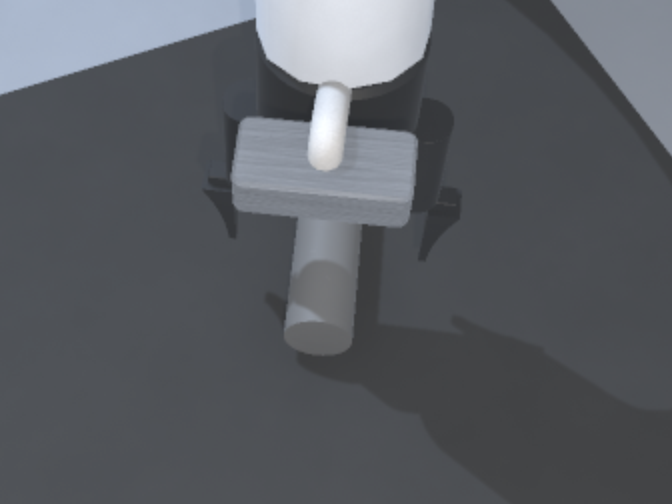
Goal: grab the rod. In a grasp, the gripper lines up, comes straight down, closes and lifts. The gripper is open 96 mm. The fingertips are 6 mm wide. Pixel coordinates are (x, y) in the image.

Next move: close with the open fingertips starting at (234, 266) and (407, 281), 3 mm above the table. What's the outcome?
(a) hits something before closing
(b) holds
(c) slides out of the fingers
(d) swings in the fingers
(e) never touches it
b
